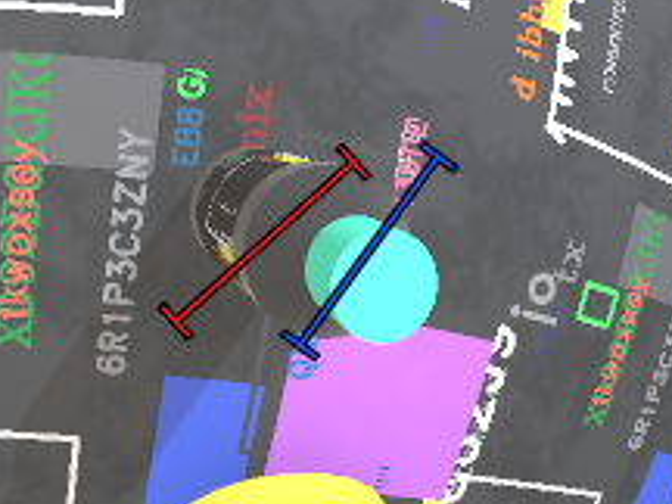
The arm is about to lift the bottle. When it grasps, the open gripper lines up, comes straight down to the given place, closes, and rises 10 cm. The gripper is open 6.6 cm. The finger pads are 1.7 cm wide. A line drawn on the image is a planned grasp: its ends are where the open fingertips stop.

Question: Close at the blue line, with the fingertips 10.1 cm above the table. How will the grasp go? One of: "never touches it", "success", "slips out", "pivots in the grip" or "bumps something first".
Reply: success
